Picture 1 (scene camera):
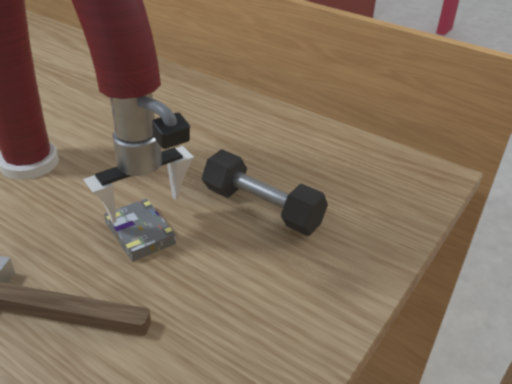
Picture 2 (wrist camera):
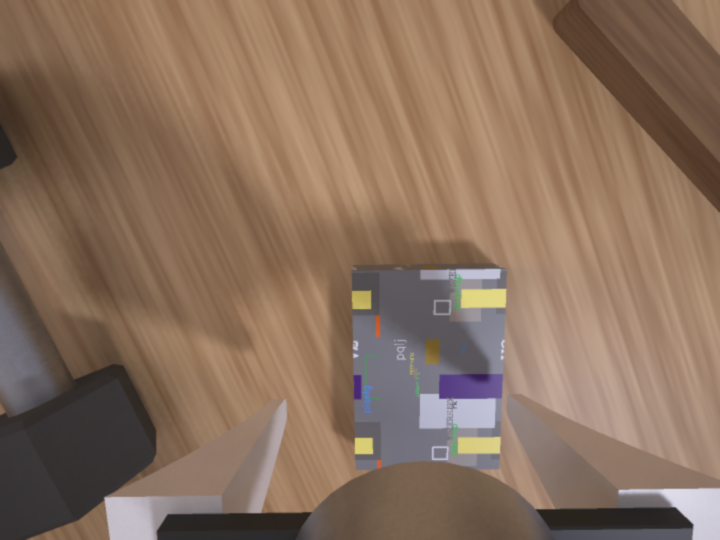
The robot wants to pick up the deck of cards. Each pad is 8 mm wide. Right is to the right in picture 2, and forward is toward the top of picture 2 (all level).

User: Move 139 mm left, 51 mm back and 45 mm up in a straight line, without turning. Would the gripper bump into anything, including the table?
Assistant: Yes
